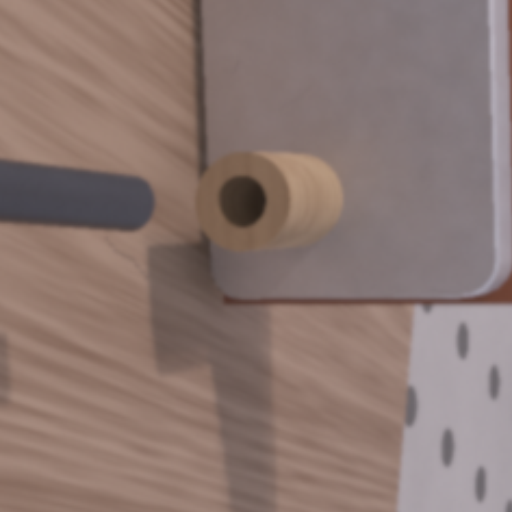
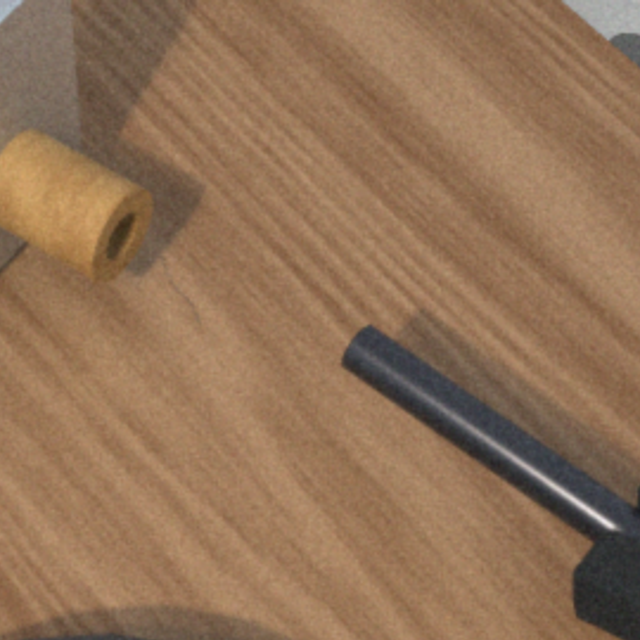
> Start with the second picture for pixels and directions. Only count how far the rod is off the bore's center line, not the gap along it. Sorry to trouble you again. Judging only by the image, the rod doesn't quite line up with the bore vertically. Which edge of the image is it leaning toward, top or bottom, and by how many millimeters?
Top, 3.1 mm
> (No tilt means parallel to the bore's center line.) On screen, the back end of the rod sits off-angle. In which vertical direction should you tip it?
Up
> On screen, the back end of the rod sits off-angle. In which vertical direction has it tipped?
Down
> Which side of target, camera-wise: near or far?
Near.
